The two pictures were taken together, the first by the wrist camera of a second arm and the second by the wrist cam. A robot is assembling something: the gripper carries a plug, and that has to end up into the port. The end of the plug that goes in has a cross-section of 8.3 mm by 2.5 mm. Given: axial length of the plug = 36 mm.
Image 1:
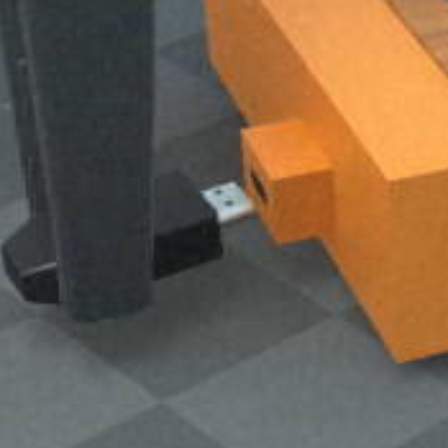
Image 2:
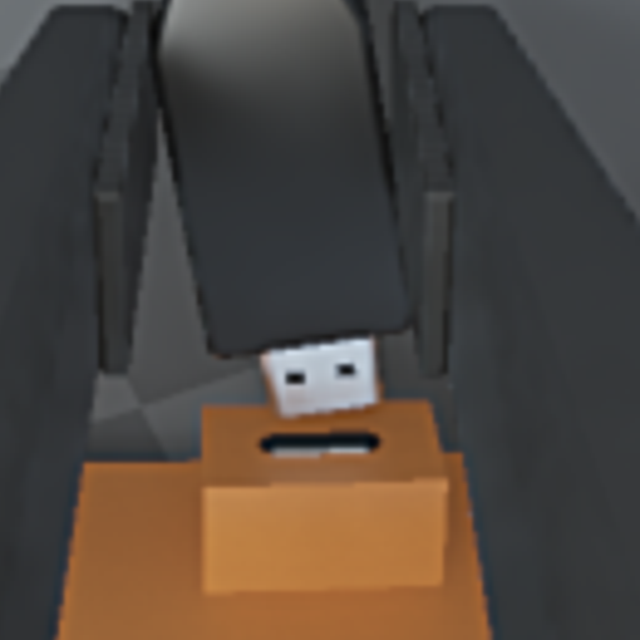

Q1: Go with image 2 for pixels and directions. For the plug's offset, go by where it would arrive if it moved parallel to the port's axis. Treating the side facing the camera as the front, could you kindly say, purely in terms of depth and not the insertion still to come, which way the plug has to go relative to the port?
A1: Toward the front

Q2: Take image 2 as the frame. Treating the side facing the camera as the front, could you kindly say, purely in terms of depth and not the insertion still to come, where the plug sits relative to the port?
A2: Behind it

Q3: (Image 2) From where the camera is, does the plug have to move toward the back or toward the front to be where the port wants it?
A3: front

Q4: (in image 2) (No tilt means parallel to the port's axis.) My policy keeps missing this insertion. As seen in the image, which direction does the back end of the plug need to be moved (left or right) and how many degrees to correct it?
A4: Right, 9 degrees
